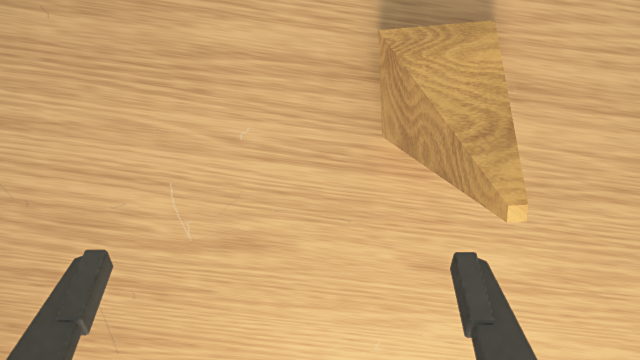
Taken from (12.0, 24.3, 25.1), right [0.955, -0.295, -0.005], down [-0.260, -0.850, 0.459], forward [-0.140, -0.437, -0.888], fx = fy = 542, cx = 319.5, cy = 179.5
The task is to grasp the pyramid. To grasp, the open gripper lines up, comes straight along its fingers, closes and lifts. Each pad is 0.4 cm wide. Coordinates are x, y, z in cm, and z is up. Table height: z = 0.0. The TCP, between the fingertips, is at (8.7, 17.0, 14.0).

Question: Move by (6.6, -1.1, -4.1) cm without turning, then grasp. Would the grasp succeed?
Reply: Yes.

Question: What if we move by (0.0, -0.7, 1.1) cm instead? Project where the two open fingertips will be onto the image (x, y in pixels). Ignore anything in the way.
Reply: (108, 305) and (466, 308)

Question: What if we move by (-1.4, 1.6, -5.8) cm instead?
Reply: (110, 129) and (363, 130)
